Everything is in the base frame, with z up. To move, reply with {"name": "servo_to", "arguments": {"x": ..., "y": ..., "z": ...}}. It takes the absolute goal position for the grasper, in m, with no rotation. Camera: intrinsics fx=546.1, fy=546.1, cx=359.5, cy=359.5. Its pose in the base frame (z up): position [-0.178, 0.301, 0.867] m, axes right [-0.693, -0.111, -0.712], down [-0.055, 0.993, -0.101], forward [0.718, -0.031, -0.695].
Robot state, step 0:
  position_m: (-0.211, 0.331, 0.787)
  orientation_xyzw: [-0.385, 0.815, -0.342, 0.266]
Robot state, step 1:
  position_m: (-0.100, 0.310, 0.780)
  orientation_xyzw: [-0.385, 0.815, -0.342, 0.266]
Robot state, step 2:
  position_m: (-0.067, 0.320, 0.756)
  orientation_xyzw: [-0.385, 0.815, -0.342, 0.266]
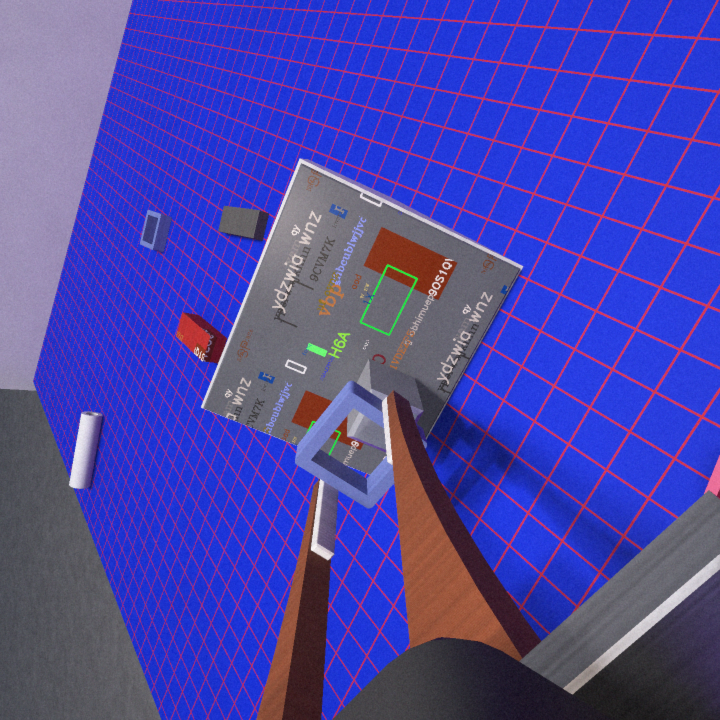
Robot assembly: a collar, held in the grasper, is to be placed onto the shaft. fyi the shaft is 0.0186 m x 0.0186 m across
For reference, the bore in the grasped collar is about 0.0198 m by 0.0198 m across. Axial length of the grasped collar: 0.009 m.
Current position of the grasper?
(-0.067, 0.320, 0.756)
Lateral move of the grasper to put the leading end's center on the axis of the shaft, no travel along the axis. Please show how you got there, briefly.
Now at (-0.067, 0.320, 0.756)
Move by (-0.005, 0.003, -0.007)
x: -0.067 - 0.005 = -0.072
y: 0.320 + 0.003 = 0.323
z: 0.756 - 0.007 = 0.749
=> {"name": "servo_to", "arguments": {"x": -0.072, "y": 0.323, "z": 0.749}}
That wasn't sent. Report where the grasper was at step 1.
(-0.100, 0.310, 0.780)
